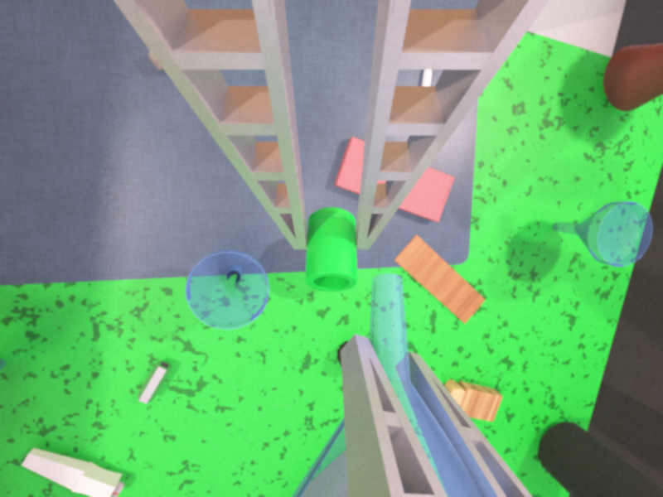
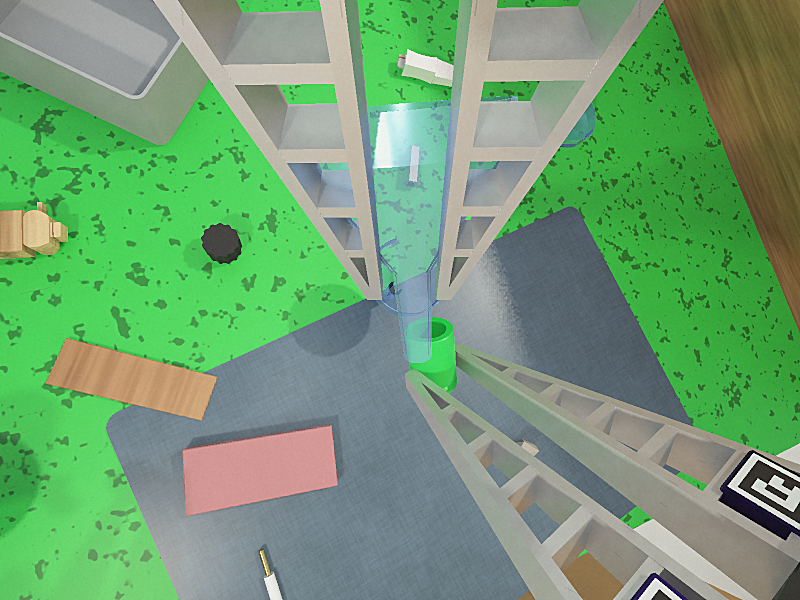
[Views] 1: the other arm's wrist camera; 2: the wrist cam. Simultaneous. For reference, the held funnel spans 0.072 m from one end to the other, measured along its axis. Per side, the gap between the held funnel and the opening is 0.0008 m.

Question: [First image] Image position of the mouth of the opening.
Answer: [331, 283]
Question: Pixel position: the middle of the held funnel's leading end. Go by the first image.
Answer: [386, 279]
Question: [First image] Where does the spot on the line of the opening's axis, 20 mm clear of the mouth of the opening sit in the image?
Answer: [330, 340]
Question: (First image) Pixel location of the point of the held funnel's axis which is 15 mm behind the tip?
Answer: [387, 328]
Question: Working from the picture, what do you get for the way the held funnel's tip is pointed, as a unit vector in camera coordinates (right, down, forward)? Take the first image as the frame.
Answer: [0.05, -0.89, 0.45]
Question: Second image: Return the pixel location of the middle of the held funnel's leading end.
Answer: [417, 355]
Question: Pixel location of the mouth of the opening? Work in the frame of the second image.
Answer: [429, 329]
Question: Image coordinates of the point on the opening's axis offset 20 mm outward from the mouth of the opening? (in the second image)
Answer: [424, 280]
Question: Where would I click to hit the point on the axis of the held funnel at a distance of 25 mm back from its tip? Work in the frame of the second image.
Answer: [412, 283]
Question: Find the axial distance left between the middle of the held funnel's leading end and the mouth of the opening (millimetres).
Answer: 4.9
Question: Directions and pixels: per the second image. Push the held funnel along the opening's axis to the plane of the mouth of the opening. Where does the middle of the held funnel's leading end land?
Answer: [419, 367]
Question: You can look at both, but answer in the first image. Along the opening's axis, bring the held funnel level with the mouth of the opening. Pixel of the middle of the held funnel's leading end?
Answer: [385, 264]
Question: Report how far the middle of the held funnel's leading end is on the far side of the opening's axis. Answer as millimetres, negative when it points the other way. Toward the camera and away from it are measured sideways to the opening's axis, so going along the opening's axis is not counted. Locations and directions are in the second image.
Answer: -22.5
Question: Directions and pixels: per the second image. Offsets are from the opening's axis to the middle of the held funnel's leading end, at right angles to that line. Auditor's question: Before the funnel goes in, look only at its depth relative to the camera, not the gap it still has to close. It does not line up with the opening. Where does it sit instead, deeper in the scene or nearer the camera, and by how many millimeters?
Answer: Nearer the camera, 22.5 mm
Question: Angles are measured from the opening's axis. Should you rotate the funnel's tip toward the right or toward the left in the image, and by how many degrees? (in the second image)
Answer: Toward the right, 2°
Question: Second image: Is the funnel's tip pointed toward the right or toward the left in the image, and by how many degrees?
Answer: Toward the left, 2°
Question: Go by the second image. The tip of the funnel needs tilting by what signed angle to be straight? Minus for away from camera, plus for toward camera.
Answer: -2°
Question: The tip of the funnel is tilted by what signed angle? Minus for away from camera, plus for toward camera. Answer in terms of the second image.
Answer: +2°
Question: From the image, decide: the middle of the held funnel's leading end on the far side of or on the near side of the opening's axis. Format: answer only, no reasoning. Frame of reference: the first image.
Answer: Near side
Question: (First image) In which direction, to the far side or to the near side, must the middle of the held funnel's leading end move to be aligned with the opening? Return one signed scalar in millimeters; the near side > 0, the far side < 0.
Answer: -14.2
